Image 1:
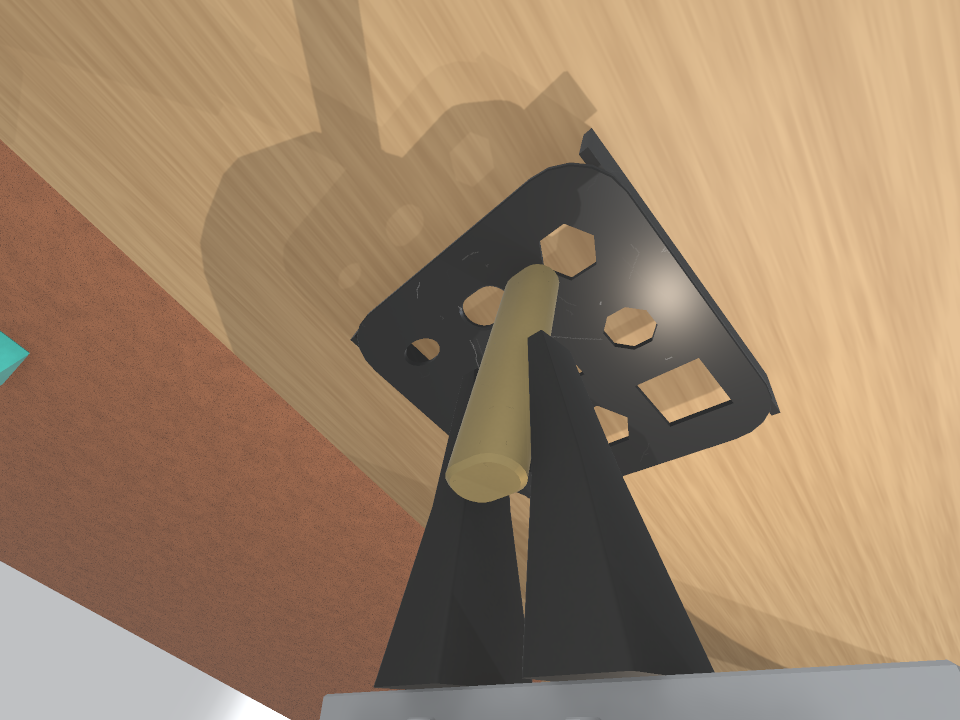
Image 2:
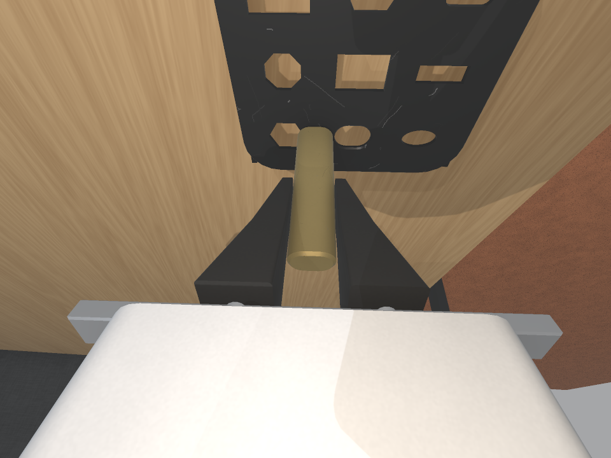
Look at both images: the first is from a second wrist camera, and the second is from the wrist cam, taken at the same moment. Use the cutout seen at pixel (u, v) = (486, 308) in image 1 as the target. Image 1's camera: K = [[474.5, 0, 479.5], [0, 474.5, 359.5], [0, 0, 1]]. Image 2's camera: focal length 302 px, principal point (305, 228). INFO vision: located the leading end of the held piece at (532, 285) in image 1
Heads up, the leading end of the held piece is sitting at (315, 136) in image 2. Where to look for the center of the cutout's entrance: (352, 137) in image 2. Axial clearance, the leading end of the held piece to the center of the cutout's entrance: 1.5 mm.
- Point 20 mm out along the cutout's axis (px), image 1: (472, 342)
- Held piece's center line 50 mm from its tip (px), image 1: (506, 390)
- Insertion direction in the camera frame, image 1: [0.23, -0.62, 0.75]
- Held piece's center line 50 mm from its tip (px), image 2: (313, 208)
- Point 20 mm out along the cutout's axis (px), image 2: (354, 163)
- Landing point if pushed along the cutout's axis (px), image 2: (315, 134)
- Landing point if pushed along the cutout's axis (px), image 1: (532, 282)
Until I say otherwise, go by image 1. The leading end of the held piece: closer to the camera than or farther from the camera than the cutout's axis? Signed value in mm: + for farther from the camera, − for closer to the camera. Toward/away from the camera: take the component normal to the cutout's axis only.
-16
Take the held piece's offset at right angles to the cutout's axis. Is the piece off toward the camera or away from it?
toward
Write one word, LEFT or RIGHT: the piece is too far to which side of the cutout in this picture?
RIGHT
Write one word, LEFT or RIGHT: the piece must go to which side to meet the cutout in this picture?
LEFT
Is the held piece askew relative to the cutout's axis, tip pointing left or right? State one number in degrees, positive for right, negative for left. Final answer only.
-1
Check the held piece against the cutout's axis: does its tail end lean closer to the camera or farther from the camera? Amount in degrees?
Farther, 1°
